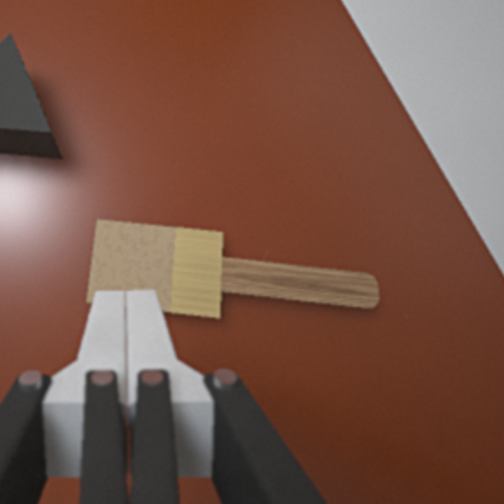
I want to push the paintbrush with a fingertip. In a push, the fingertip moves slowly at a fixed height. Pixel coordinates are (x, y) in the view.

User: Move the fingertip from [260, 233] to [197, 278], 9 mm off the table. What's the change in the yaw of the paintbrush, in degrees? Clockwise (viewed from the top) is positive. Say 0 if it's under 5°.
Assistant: 0
